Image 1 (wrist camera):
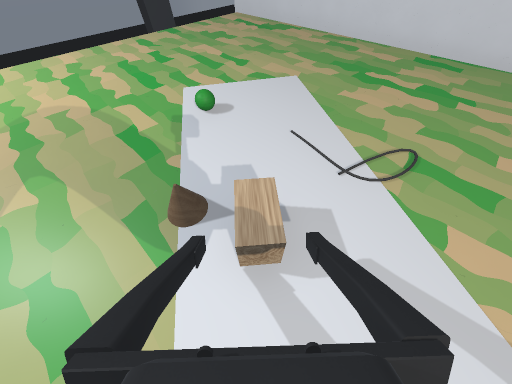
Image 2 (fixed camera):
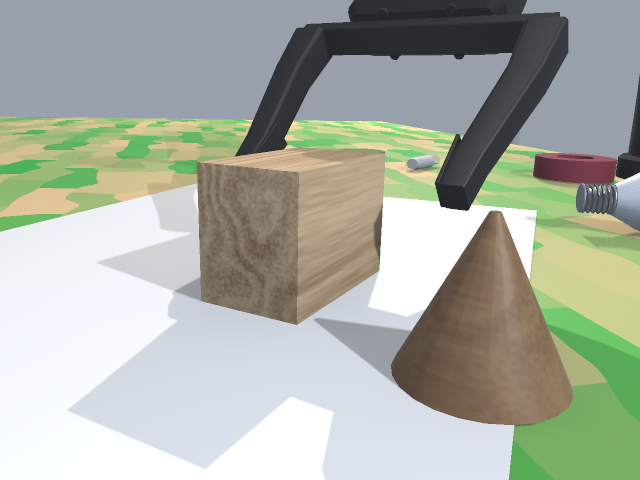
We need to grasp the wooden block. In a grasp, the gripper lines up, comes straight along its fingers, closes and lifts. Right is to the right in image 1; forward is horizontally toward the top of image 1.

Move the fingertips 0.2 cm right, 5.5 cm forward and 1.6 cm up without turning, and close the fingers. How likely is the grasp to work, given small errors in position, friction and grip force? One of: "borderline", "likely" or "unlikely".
borderline

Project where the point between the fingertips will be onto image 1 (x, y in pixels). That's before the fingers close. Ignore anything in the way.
[257, 178]

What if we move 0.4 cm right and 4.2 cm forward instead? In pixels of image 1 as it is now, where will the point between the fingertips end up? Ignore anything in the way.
[259, 199]

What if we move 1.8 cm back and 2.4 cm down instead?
[256, 271]

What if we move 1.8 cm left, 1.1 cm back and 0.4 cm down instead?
[233, 256]
